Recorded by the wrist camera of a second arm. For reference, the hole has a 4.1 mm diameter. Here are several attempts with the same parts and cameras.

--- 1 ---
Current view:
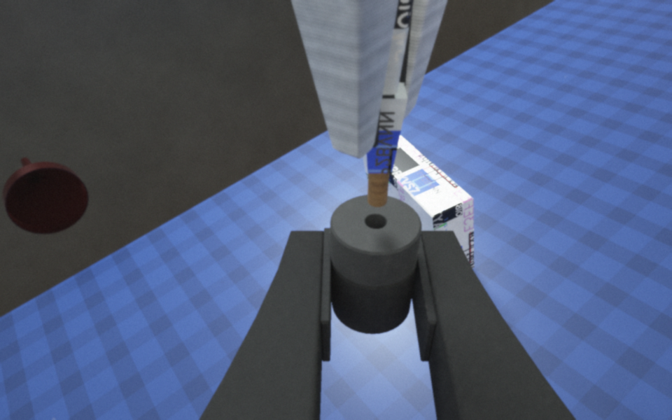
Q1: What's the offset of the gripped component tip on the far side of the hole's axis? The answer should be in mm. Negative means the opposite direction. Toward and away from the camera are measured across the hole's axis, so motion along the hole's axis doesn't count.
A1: 0

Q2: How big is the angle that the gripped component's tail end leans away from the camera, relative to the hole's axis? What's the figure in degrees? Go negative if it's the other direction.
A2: 0

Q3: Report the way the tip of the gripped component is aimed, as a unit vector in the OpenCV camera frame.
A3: [0.00, 0.76, 0.65]

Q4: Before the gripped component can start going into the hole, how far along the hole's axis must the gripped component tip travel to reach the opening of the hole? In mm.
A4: 5 mm

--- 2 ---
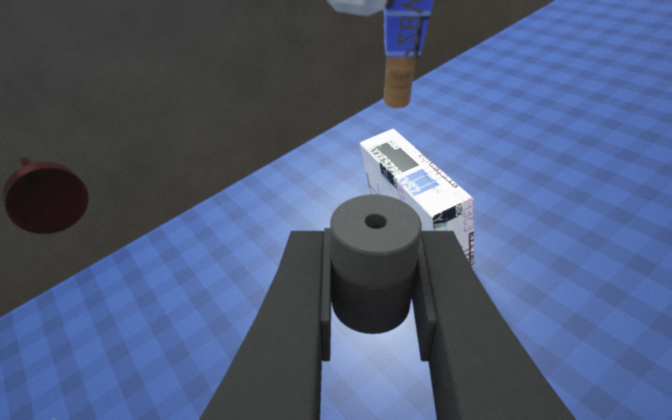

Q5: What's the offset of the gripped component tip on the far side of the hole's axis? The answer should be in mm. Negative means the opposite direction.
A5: -8

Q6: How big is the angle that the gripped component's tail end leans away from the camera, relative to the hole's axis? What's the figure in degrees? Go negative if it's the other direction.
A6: -6

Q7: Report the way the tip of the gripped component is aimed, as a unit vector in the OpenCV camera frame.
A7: [0.00, 0.69, 0.72]

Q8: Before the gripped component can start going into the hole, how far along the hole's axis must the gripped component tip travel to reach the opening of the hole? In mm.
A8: 28 mm

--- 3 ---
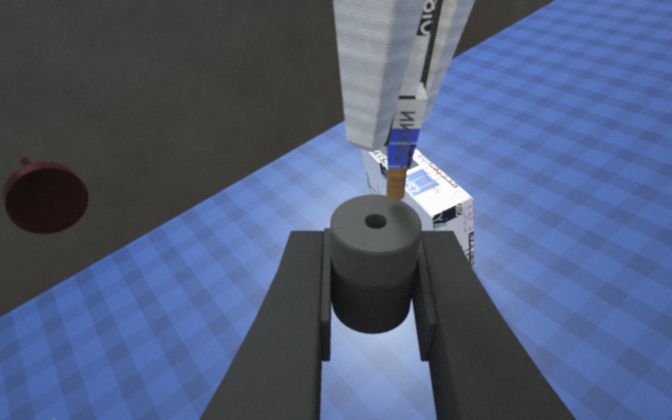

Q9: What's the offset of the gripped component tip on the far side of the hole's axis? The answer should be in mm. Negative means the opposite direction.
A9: +6

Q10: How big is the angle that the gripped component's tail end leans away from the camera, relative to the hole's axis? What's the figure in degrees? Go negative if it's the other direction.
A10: 0

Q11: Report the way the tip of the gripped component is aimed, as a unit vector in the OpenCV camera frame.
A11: [0.00, 0.76, 0.65]

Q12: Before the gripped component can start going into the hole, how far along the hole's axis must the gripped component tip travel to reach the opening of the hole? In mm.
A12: 2 mm

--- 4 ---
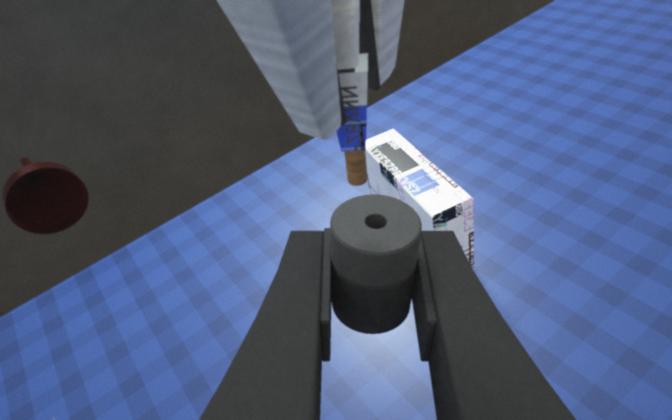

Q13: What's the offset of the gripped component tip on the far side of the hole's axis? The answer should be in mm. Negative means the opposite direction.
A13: +1

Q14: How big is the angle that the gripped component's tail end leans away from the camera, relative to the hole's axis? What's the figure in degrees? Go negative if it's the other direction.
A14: -2

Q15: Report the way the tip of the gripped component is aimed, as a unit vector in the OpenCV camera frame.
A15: [0.10, 0.74, 0.66]

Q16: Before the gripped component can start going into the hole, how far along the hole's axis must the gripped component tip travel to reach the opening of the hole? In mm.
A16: 8 mm

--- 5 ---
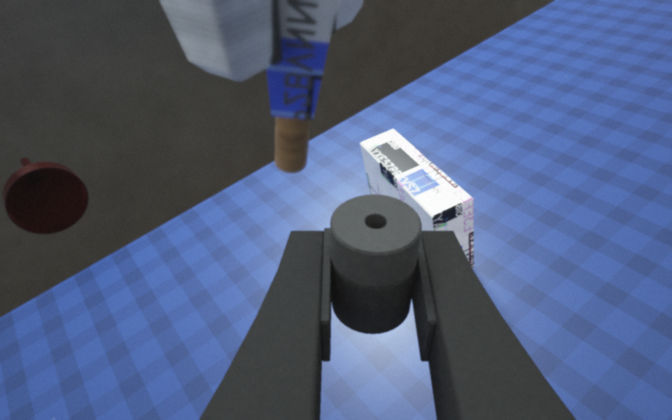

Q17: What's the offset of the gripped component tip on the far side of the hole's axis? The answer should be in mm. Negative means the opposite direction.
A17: -23

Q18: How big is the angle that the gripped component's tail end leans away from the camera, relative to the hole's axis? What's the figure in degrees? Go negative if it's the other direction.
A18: -7

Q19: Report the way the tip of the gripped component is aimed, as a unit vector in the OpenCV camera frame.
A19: [-0.12, 0.67, 0.73]

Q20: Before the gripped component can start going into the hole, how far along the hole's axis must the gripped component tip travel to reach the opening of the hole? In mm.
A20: 28 mm

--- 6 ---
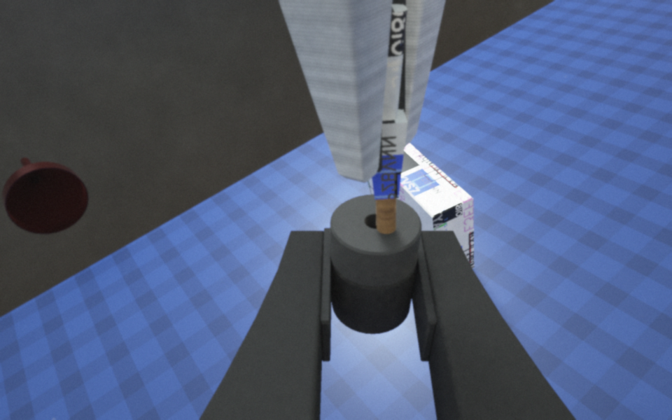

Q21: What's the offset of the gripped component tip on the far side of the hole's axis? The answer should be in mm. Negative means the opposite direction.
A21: -2

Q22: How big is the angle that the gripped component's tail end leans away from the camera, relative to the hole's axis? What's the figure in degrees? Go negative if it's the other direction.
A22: +6

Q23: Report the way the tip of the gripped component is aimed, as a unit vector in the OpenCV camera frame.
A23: [0.07, 0.83, 0.55]

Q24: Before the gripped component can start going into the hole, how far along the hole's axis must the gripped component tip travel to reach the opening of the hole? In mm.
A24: 0 mm

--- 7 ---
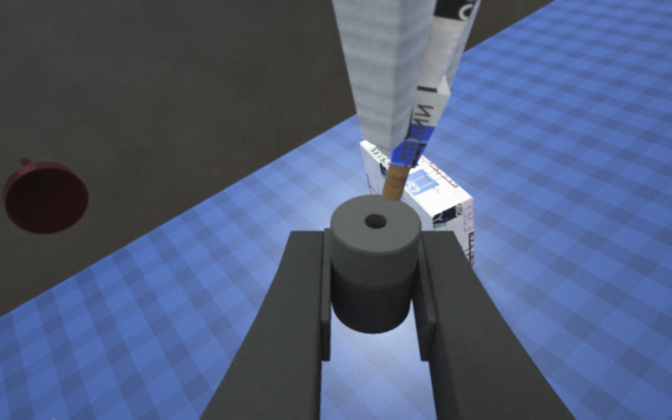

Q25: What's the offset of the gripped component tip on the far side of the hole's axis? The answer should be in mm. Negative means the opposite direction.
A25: -2

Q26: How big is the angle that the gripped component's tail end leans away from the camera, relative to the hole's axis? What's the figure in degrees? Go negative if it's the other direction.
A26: -2

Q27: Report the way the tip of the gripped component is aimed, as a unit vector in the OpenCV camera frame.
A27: [-0.15, 0.72, 0.68]

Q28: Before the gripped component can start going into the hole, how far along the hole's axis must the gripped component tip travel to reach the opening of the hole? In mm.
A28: 8 mm

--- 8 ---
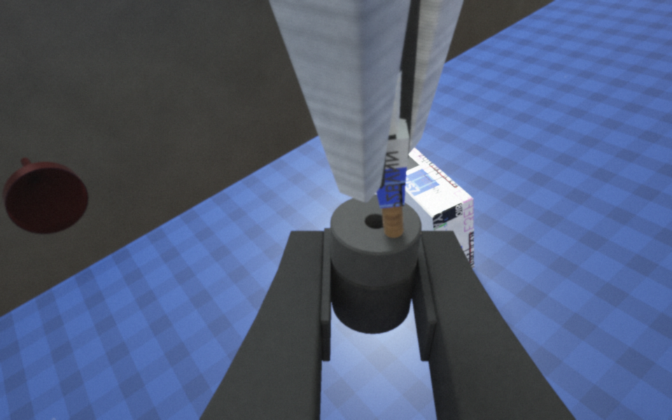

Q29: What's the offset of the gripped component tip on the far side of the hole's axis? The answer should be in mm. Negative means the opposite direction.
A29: -3

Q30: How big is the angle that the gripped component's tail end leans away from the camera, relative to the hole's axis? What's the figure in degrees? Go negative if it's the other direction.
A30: -3

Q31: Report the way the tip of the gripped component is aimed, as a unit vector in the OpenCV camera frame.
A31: [0.13, 0.73, 0.67]

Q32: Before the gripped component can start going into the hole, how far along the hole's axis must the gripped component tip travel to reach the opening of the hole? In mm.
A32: 0 mm
